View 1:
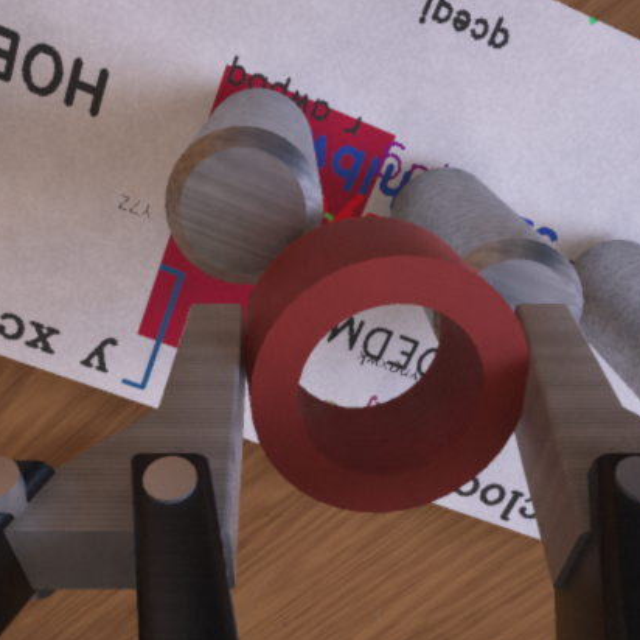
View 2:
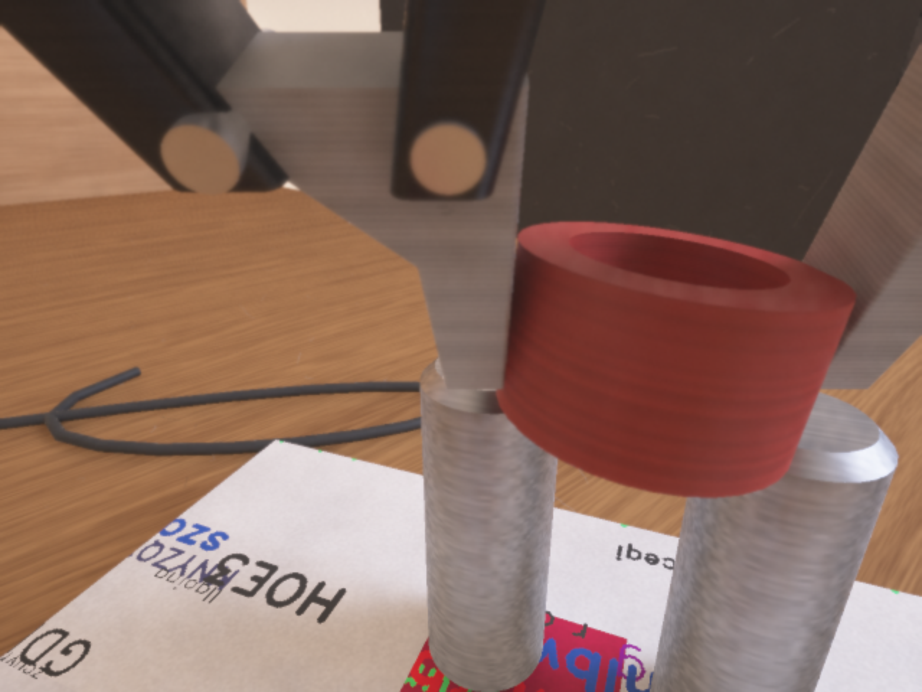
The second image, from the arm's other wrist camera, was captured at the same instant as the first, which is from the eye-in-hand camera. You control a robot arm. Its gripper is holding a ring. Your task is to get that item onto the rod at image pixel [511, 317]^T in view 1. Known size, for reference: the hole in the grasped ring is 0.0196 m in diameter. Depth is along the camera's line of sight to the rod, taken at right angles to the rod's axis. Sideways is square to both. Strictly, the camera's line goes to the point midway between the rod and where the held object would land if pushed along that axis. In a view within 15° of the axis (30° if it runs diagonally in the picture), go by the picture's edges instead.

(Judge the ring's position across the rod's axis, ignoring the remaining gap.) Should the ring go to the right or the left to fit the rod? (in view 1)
It should go to the right.
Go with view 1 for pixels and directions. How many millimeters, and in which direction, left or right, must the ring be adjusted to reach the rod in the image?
17 mm, right
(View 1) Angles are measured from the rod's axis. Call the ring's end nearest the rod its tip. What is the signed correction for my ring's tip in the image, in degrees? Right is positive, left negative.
5°
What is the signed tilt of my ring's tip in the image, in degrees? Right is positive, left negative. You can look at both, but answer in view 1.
-5°
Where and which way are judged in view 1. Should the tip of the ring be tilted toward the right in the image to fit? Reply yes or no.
yes
